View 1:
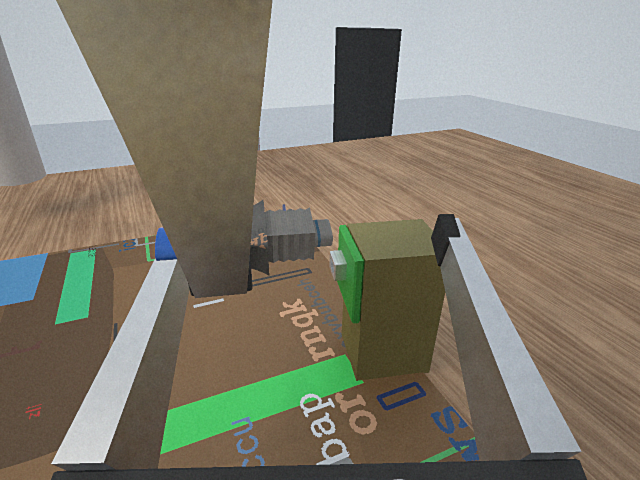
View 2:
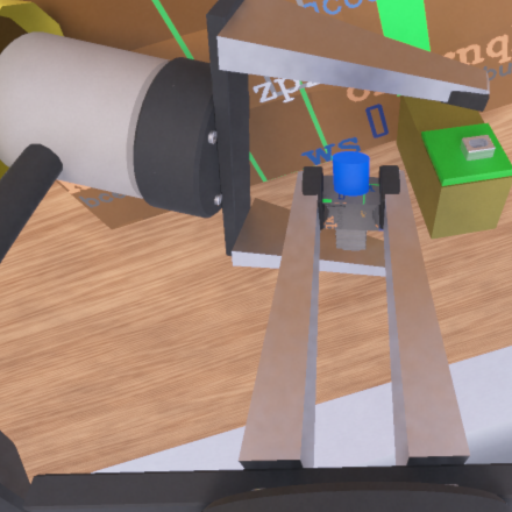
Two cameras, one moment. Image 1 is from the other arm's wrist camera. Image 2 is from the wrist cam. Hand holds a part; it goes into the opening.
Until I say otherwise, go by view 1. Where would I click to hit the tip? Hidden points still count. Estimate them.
[330, 232]
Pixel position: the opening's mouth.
[332, 265]
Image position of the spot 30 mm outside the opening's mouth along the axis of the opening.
[274, 270]
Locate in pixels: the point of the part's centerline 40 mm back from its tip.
[182, 242]
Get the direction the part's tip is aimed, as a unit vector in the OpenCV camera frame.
[0.98, -0.07, 0.16]
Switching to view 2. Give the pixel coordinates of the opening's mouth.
[478, 142]
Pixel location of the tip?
[352, 245]
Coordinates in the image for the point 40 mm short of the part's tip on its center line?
[351, 171]
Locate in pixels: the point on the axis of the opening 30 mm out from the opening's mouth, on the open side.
[491, 94]
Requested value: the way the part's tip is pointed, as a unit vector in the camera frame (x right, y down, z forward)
[-0.01, 0.65, 0.76]
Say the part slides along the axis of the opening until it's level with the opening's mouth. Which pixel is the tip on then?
[352, 269]
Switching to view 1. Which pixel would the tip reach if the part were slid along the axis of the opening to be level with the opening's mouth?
[387, 228]
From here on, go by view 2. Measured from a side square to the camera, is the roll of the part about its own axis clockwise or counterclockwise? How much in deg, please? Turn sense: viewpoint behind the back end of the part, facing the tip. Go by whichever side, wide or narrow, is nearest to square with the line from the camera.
clockwise, 5°
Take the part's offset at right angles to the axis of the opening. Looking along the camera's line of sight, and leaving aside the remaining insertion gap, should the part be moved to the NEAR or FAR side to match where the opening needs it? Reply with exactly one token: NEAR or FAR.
FAR
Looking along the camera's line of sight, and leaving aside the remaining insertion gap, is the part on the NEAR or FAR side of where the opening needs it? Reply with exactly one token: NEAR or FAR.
NEAR
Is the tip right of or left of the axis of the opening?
left
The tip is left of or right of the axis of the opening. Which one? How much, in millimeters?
left, 46 mm
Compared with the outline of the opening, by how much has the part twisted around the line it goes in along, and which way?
Clockwise, 15°.
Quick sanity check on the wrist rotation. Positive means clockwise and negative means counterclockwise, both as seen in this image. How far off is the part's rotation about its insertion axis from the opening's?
15°
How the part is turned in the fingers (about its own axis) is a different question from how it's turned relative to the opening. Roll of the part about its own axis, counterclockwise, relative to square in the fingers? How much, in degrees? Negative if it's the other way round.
-5
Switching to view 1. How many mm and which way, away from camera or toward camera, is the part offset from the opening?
96 mm toward the camera.
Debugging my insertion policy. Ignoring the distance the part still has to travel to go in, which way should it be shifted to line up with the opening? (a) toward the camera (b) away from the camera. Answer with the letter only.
b
